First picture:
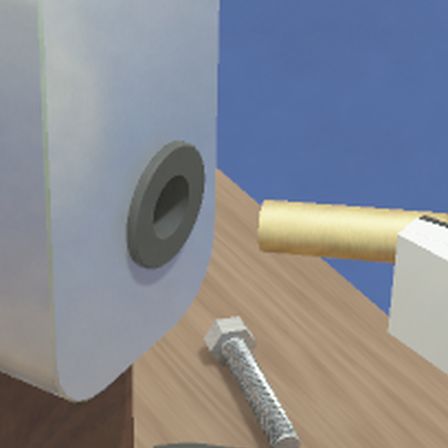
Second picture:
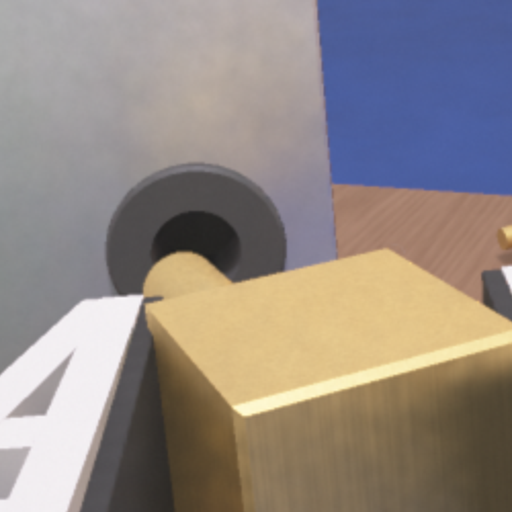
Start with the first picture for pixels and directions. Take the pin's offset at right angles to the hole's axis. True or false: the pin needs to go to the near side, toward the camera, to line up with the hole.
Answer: False

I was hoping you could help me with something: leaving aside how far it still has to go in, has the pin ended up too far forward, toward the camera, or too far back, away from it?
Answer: forward

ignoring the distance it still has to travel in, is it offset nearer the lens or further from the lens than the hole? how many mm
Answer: nearer the lens, 2 mm

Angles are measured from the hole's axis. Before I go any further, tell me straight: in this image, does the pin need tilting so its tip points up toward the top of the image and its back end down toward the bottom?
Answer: Yes

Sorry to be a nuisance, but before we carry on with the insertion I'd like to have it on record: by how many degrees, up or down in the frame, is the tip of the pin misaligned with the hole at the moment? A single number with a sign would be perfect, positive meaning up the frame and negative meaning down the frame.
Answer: -13°

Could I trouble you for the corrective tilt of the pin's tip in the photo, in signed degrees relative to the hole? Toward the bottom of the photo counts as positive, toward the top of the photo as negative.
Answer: -13°

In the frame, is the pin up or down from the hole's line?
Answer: It's up from the line in the frame.

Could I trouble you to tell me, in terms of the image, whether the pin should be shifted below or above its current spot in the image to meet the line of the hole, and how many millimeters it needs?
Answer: Below, 2 mm

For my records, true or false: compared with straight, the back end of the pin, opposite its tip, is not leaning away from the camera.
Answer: False
